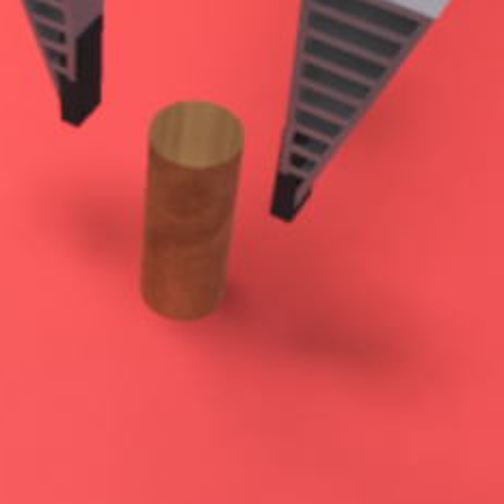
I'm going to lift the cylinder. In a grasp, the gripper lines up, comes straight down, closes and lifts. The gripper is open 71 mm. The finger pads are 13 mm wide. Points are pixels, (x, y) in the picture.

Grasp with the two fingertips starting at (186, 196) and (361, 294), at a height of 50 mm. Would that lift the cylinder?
No.
